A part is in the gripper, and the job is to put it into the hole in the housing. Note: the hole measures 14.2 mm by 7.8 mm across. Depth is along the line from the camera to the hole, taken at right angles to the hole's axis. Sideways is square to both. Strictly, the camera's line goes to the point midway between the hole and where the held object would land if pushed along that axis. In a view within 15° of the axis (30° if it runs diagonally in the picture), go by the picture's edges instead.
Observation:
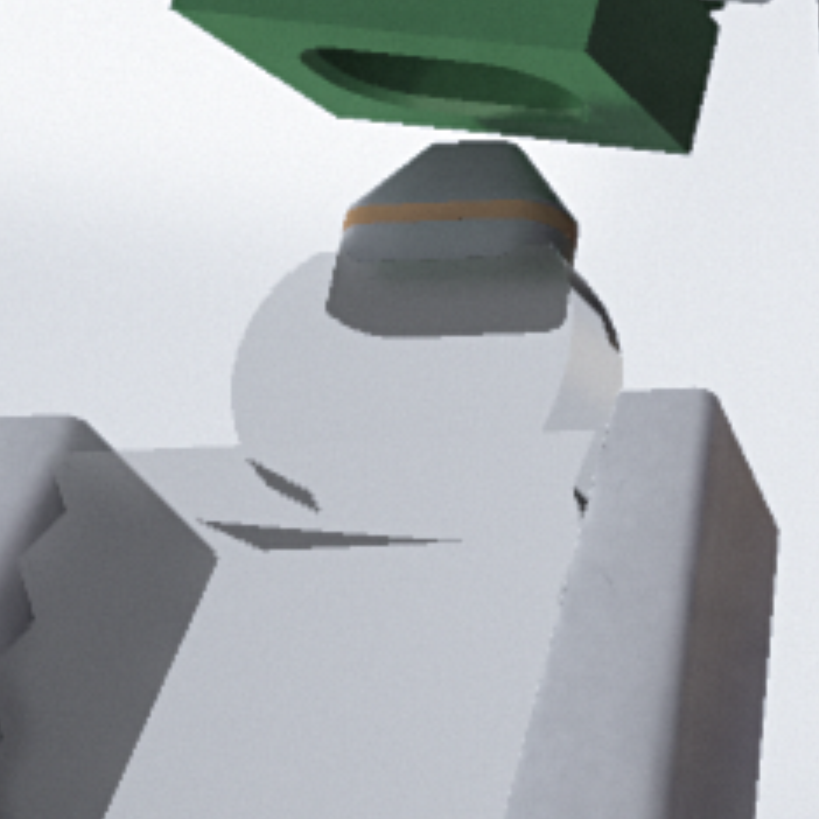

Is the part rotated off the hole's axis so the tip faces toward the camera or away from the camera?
away
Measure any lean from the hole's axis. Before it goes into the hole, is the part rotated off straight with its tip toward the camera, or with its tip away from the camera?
It's rotated with its tip away from the camera.
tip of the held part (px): [477, 151]
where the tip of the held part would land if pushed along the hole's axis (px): [485, 123]
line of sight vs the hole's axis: 73.4°
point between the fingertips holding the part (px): [406, 482]
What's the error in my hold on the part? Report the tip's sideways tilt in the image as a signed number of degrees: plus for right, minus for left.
-3.7°
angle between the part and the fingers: 16.0°
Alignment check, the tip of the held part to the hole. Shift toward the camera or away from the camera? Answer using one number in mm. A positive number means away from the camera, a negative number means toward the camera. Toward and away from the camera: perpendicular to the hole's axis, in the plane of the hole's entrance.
-5.3
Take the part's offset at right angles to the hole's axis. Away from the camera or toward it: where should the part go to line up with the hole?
Toward it
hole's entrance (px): [449, 87]
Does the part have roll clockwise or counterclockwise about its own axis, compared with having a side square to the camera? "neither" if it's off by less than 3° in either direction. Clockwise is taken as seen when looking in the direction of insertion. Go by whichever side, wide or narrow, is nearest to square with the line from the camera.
counterclockwise
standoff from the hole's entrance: 1.8 mm
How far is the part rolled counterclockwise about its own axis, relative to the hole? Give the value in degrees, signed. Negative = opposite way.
0.0
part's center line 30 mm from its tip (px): [383, 661]
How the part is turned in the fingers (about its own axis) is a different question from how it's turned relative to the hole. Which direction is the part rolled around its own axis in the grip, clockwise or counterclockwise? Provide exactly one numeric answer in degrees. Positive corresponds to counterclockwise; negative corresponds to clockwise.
0.0
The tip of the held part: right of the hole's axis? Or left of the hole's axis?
right
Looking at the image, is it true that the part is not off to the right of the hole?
No
